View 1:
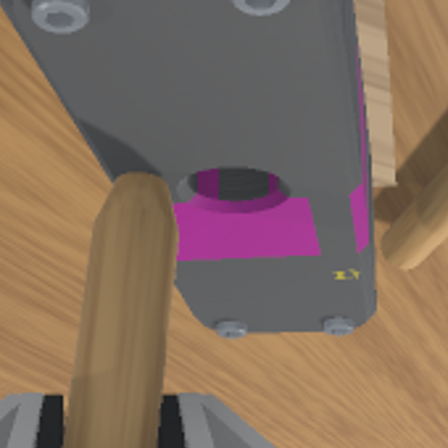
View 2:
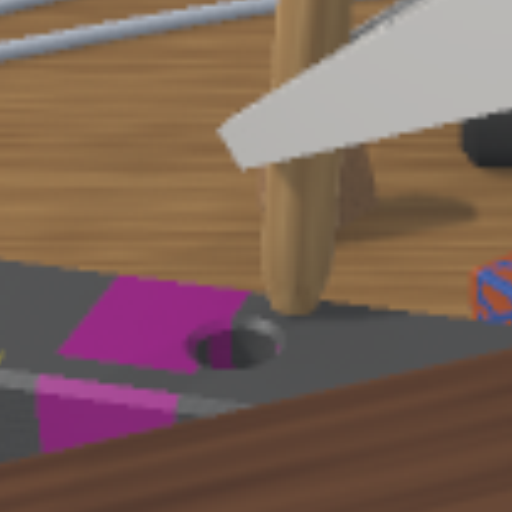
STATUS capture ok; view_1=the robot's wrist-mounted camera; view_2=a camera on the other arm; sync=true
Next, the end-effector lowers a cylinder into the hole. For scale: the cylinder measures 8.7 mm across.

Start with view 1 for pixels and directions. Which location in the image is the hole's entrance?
[233, 191]
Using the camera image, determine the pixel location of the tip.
[141, 185]
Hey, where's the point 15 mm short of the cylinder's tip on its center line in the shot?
[125, 319]
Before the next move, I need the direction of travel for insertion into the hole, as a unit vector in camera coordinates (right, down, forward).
[0.05, -0.96, 0.28]
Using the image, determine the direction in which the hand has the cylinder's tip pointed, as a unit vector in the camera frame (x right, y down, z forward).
[0.12, -0.92, 0.37]
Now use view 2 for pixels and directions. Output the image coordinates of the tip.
[293, 304]
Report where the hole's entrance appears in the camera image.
[235, 342]
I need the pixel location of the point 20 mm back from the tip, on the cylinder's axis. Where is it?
[304, 153]
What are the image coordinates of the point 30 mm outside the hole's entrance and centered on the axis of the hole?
[218, 111]
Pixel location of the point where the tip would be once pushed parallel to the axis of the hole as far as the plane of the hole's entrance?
[293, 309]
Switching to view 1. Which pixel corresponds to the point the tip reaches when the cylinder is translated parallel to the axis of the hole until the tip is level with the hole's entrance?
[141, 179]
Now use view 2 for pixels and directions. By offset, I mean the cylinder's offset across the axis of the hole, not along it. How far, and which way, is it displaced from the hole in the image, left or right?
7.2 mm right
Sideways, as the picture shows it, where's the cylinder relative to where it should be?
Too far right
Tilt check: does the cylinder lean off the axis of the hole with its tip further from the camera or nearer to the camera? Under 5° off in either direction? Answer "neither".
neither
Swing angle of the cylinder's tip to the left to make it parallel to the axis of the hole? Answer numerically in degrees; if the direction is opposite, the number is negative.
-7
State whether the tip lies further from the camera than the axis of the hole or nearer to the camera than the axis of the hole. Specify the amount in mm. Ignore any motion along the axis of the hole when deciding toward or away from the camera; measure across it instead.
6.7 mm further
